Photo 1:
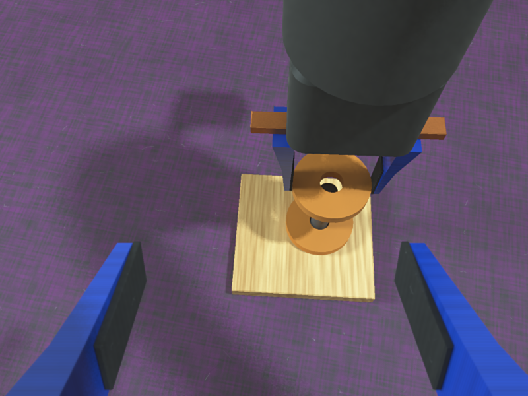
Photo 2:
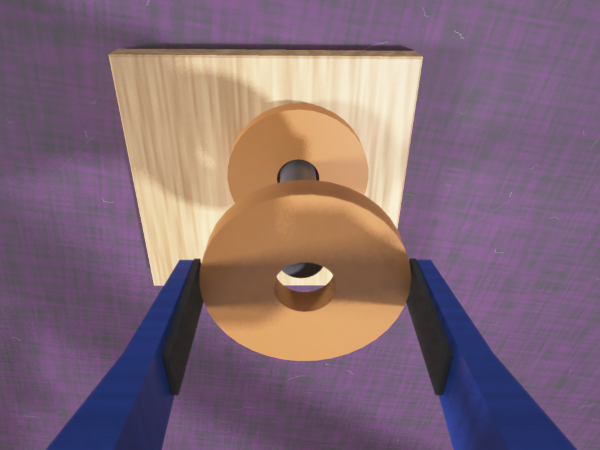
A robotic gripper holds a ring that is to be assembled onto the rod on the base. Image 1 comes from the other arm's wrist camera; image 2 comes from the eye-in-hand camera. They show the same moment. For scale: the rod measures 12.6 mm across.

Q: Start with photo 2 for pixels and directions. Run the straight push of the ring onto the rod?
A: Yes. It's lined up and straight, so slide it straight on.

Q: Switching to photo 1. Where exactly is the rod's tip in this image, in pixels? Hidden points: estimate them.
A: (328, 191)

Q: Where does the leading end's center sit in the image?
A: (330, 187)

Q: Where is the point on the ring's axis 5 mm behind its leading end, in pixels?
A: (331, 183)

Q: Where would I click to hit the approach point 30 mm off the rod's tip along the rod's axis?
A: (335, 168)

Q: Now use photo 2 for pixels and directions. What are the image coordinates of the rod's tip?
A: (301, 259)

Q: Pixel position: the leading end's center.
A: (304, 268)

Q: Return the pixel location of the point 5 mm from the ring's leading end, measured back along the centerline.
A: (304, 281)

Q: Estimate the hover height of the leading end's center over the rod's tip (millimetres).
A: 5 mm

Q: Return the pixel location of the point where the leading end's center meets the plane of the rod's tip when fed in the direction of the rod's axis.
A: (304, 257)

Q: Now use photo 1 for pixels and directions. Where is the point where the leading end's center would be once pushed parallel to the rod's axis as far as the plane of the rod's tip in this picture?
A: (329, 190)
